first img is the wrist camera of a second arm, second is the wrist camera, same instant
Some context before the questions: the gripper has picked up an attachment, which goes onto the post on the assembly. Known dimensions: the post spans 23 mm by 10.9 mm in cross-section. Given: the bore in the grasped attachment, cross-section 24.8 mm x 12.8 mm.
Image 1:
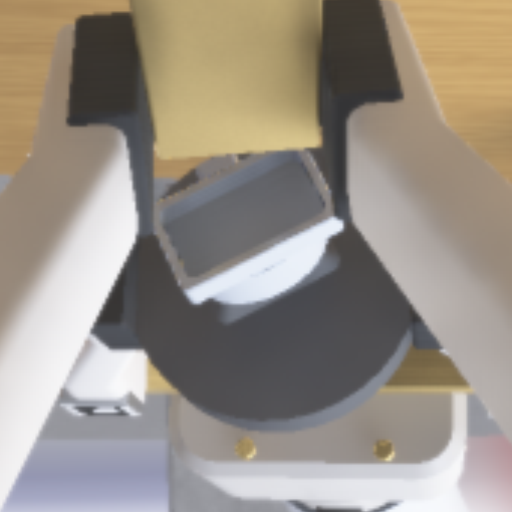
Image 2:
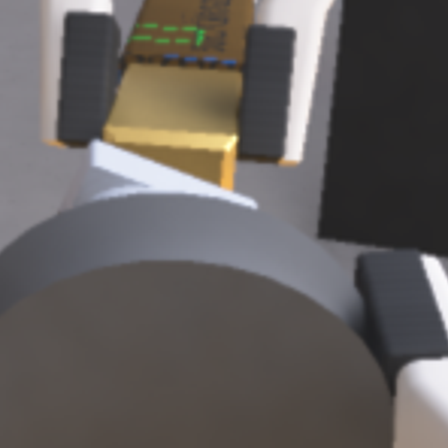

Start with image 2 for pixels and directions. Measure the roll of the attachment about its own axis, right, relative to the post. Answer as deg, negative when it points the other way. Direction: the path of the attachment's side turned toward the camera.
21
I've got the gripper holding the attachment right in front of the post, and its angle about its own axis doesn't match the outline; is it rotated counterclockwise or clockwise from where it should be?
It's rotated 21° clockwise from where it should be.
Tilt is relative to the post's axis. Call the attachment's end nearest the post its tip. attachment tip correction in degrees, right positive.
8
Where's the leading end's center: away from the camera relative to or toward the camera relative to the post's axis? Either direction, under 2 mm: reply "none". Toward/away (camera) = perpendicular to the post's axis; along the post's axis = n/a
none
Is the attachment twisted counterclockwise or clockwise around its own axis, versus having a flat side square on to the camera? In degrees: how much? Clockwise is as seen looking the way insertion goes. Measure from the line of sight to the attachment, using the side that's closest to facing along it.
clockwise, 27°
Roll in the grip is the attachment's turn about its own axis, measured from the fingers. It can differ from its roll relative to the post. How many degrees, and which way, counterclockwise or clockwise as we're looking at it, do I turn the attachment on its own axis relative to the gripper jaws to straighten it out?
27 degrees counterclockwise
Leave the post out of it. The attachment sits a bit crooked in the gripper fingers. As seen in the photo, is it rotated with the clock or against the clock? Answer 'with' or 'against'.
with
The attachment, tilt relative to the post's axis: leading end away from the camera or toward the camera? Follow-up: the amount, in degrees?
toward, 9°
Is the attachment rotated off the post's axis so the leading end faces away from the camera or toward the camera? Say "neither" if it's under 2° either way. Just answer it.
toward
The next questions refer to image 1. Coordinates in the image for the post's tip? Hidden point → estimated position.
[236, 127]
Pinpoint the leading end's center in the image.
[241, 211]
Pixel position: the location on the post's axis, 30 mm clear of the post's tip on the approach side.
[243, 223]
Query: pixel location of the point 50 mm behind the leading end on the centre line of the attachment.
[277, 286]
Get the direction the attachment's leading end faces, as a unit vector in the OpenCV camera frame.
[-0.16, -0.36, -0.92]
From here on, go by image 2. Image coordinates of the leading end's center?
[155, 212]
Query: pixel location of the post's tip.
[167, 165]
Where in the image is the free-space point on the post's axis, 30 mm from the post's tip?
[154, 226]
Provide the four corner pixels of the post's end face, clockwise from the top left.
[107, 134], [230, 144], [226, 195], [105, 185]
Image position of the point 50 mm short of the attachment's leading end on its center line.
[167, 415]
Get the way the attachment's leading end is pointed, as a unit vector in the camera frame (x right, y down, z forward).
[-0.03, -0.61, 0.79]
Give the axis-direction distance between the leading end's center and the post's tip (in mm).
24.8 mm
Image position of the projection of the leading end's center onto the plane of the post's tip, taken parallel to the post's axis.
[166, 162]
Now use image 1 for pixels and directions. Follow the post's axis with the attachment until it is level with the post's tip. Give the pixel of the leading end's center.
[235, 130]
